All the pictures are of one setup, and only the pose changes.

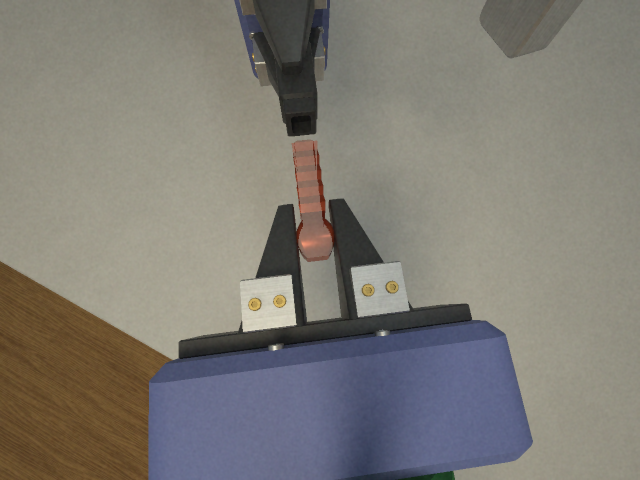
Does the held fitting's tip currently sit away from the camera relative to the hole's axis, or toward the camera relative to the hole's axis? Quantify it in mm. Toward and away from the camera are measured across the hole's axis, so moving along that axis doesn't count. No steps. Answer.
0.0 mm
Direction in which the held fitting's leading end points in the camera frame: [-0.12, -0.97, 0.23]

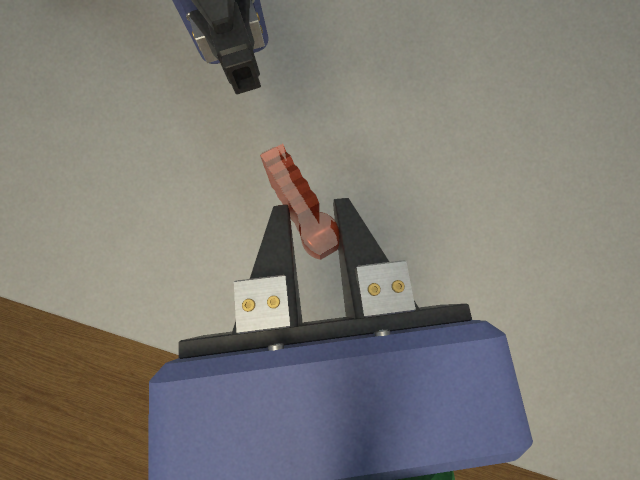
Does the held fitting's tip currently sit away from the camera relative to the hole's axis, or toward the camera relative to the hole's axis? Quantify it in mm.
Toward, 1.9 mm
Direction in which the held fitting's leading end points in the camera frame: [-0.51, -0.82, 0.24]

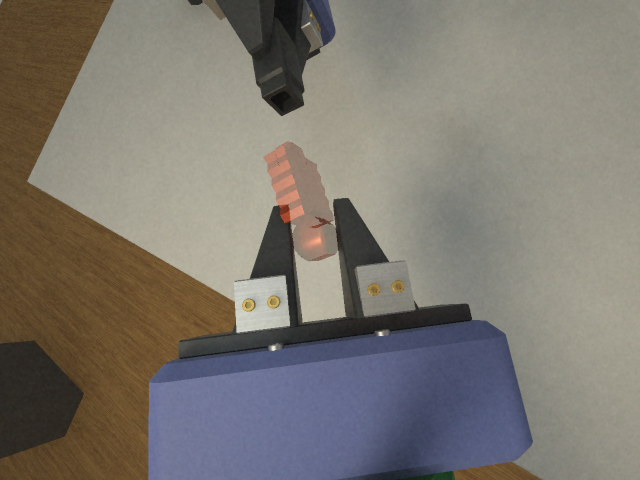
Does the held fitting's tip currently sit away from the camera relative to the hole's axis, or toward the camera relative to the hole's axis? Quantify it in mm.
Toward, 3.9 mm
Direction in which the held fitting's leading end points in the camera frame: [-0.29, -0.93, 0.20]

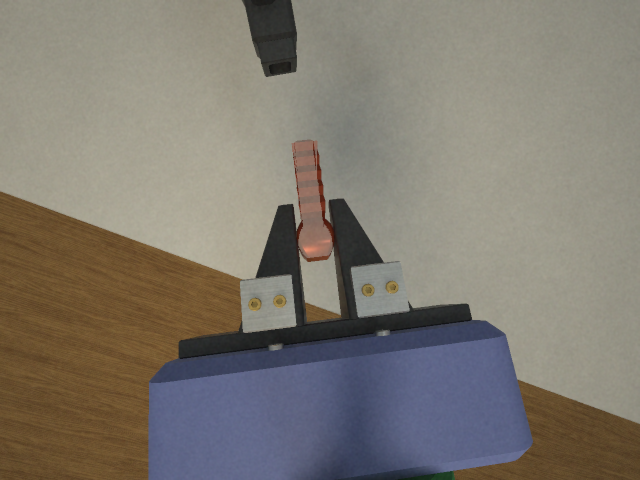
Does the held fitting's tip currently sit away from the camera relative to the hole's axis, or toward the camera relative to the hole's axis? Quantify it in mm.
Away, 4.1 mm
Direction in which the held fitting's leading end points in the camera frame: [-0.12, -0.97, 0.23]

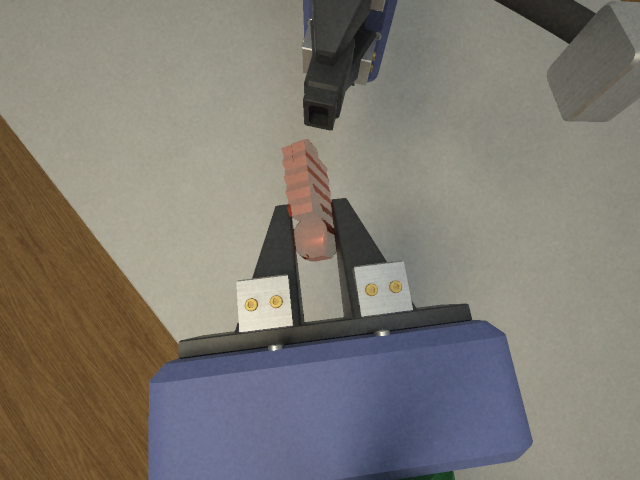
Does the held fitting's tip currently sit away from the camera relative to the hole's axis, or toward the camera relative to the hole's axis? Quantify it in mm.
Away, 4.5 mm
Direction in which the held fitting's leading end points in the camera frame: [-0.12, -0.97, 0.23]

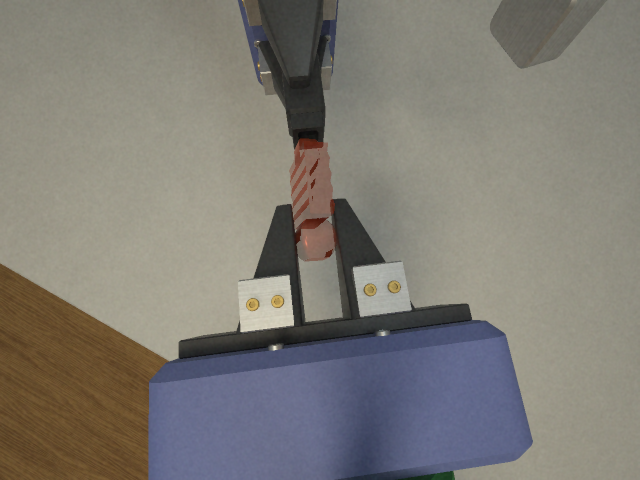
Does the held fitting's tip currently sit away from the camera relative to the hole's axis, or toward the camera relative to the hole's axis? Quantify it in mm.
Toward, 0.3 mm
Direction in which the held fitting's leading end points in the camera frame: [-0.10, -0.98, 0.18]

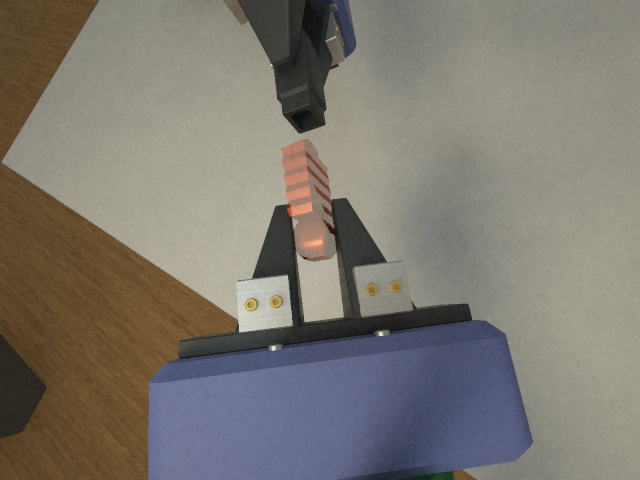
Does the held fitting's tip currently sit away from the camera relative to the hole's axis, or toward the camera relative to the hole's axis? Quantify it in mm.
Away, 3.6 mm
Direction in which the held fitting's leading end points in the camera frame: [-0.12, -0.97, 0.23]

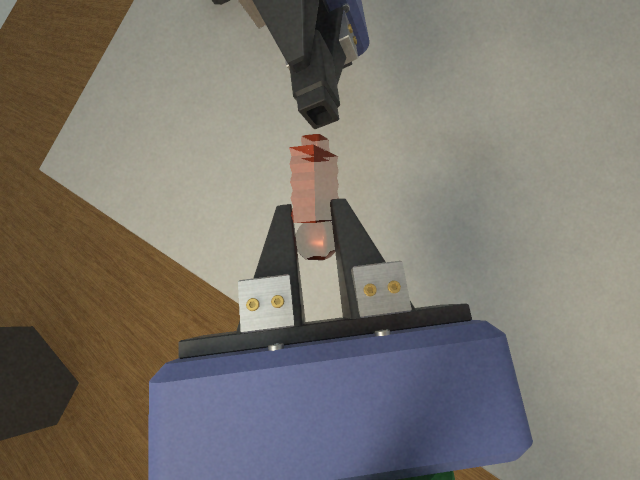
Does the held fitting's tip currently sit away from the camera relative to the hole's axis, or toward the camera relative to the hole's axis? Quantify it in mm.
Toward, 10.4 mm
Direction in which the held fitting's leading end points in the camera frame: [-0.02, -0.99, -0.10]
